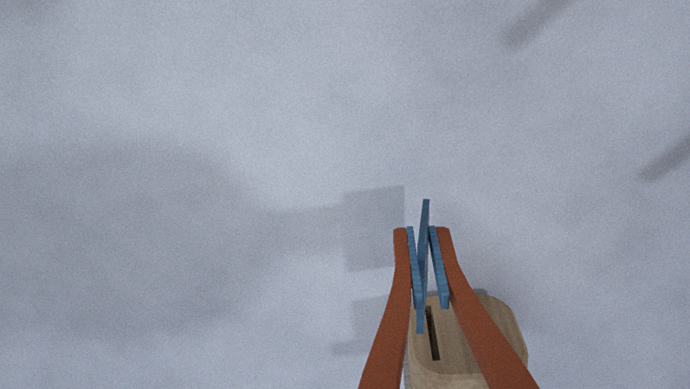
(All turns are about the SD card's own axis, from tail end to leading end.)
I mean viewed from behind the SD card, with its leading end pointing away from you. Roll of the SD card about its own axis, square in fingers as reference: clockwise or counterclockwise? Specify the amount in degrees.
9.1° clockwise
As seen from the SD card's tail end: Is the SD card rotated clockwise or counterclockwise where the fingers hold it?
Clockwise
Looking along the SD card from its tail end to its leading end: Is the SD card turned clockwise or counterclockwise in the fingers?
Clockwise
